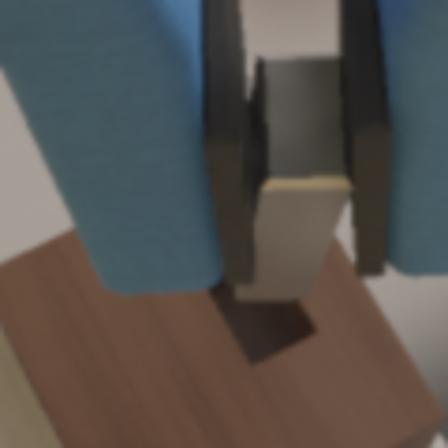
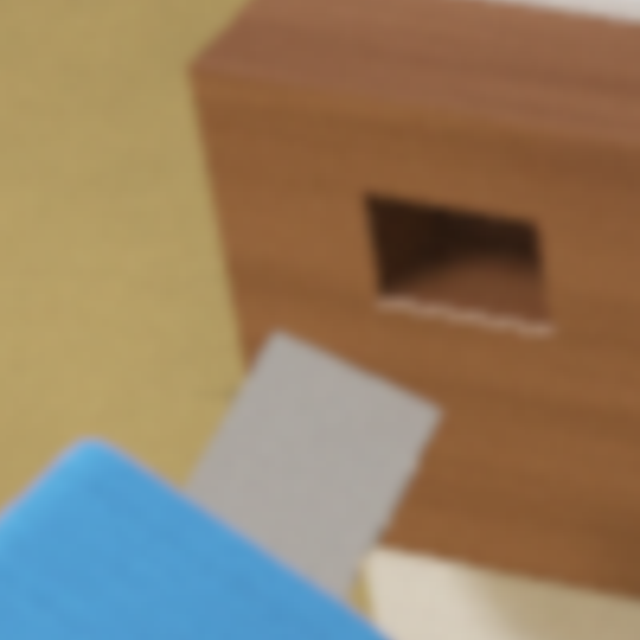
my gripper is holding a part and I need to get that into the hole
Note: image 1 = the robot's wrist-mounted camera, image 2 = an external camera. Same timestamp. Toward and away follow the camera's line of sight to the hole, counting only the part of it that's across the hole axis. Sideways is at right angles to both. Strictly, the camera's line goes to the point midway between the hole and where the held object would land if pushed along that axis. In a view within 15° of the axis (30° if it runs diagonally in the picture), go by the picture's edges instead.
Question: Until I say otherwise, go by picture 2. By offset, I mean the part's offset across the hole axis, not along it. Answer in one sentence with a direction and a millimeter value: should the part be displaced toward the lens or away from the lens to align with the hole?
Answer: It should be displaced 1 mm away from the lens.

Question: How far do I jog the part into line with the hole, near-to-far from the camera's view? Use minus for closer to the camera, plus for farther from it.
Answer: +1 mm

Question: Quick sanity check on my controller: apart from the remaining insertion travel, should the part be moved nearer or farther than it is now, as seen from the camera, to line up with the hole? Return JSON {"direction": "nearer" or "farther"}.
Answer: {"direction": "farther"}

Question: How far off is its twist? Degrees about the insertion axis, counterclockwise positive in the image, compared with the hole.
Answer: -26.4

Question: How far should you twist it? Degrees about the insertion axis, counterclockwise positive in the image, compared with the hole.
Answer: +26.4

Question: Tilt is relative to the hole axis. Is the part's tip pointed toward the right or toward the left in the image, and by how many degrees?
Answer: Toward the left, 6.8°

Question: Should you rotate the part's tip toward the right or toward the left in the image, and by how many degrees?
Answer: Toward the right, 6.8°
